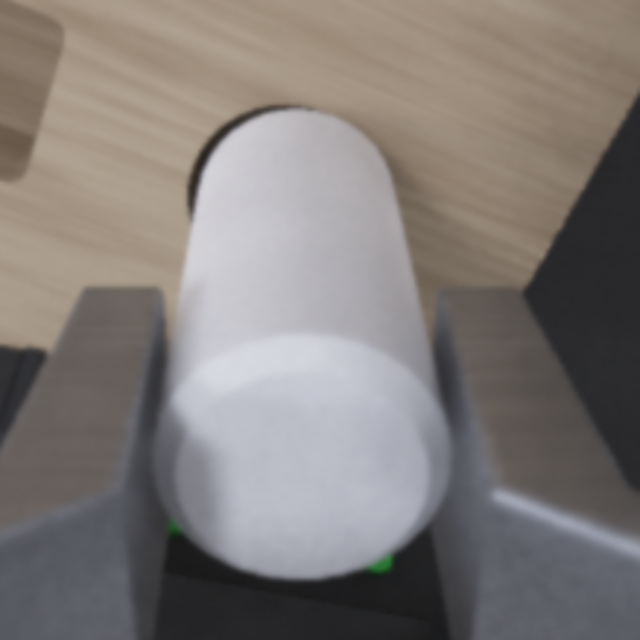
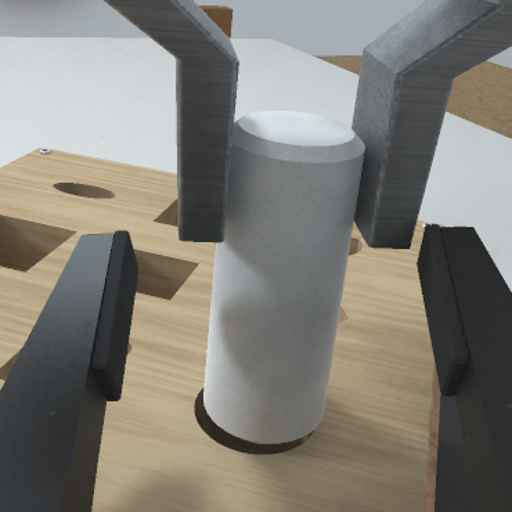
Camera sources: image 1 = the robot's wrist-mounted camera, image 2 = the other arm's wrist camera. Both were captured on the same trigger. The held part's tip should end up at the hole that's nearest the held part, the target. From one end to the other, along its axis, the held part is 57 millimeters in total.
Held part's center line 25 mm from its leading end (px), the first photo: [298, 292]
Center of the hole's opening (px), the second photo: [255, 409]
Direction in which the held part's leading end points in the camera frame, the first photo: [0.00, -0.53, 0.85]
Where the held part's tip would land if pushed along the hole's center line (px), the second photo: [263, 408]
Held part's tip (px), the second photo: [263, 408]
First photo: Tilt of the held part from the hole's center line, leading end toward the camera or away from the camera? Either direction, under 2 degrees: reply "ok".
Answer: ok
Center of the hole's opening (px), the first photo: [284, 201]
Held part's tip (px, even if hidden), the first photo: [296, 199]
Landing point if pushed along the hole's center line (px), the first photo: [296, 199]
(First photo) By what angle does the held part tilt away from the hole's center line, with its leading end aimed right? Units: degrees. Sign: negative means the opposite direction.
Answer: 0
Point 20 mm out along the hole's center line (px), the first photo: [284, 272]
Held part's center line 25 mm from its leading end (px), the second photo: [276, 296]
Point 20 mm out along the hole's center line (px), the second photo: [266, 320]
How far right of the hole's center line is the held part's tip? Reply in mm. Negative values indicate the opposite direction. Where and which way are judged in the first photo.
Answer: +1.4
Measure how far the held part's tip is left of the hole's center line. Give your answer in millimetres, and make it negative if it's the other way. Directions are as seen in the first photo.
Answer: -1.4
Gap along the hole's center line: 0.1 mm
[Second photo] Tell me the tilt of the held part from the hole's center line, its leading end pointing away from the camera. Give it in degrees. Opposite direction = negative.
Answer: 0
